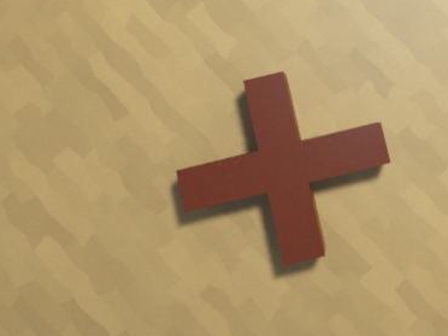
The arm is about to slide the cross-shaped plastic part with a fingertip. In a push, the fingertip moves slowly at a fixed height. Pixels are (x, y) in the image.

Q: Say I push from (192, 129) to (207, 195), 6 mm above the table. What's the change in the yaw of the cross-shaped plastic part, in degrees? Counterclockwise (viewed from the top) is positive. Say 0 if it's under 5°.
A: 24
